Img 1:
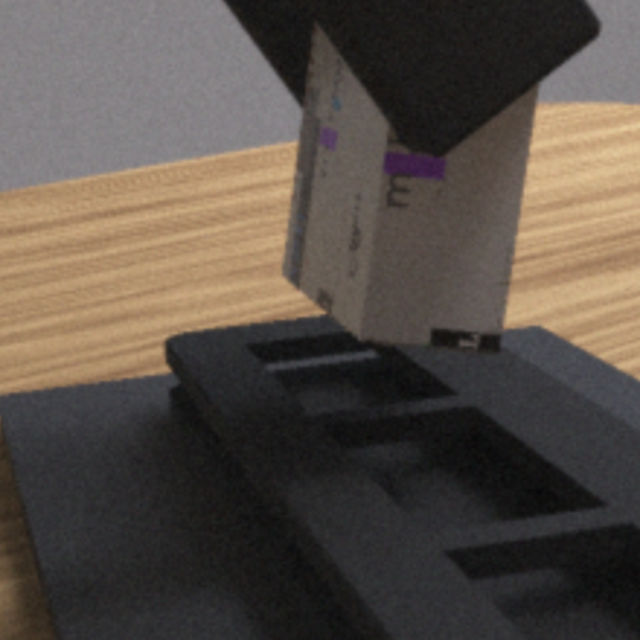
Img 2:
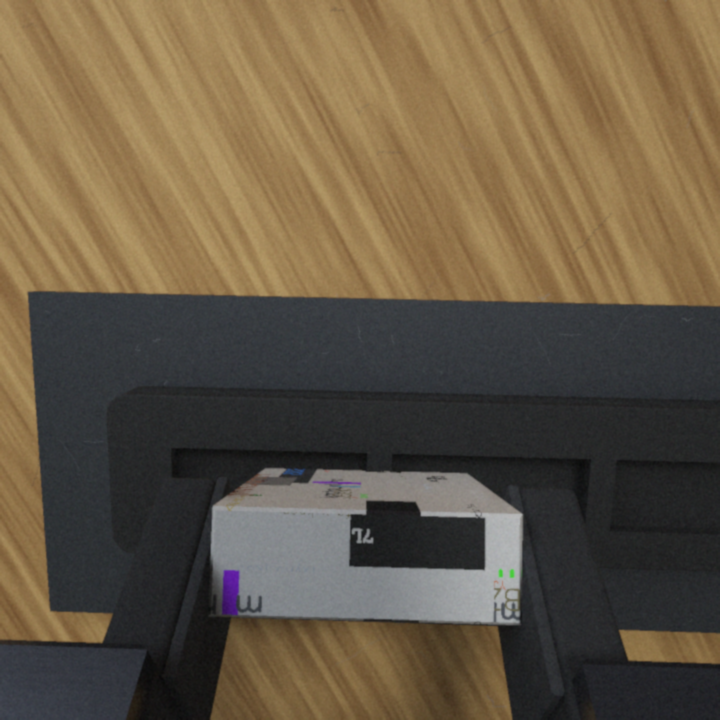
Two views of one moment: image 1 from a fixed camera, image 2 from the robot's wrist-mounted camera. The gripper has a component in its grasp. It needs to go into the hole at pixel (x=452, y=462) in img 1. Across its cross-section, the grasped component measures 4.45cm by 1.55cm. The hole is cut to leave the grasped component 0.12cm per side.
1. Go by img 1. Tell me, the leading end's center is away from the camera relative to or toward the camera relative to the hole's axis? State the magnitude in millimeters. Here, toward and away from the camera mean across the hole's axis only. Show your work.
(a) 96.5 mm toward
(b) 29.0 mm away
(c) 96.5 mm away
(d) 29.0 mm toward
Img 1: leading end at (381, 314), hole at (452, 462)
Img 2: leading end at (365, 505), hole at (489, 492)
Let g be the gap along the axis, d the offset away from img 1's camera, and s the offset to the right in img 1
s ≈ -6.4 mm
In img 1 it looks 17.7 mm out along the axis: 0.97 g + 0.25 d = 17.7
In img 2 it looks -25.5 mm across the axis (right is positive): -0.73 d + 0.68 s = -25.5
Solving: g = 10.8 mm, d = 29.0 mm
Answer: b
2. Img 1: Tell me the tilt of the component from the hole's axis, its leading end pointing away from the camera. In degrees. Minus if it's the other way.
-2
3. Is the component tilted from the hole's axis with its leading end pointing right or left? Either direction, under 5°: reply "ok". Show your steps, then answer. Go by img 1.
Leading end at (381, 314)
10 mm back along its center line: (393, 229)
If it were straight, that would be at (374, 229)
The difference has a component of 19.0 px right
At about 8.71 px/mm, that's 19.0 / 8.71 = 2.2 mm
Its tail end leans asin(2.2 / 10) = 13° that way, so its leading end points left
Answer: Left
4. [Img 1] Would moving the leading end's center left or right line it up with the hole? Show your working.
Leading end at (381, 314), hole at (452, 462)
Gap along the axis ≈ 10.7 mm
Pushed straight in, it lands at (389, 404)
Its miss has a component of 57.9 px left
Scale that way ≈ 9.09 px/mm
Offset = 57.9 / 9.09 = 6.4 mm
Answer: Right
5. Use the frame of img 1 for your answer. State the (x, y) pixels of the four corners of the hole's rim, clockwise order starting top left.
(321, 425), (473, 405), (610, 506), (425, 533)
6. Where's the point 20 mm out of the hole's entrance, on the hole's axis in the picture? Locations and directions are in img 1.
(437, 271)
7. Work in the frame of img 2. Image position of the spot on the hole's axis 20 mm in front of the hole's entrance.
(509, 530)
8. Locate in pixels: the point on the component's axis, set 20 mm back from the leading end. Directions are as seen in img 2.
(365, 526)
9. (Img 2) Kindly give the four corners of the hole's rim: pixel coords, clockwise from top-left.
(392, 453), (591, 459), (584, 530), (389, 524)
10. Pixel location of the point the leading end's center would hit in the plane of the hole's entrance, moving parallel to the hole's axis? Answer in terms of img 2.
(365, 487)
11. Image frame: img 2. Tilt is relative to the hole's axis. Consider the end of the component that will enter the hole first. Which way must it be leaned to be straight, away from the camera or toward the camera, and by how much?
Toward the camera, 12°
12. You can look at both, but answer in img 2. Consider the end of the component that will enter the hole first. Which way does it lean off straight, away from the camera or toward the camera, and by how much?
Away from the camera, 12°
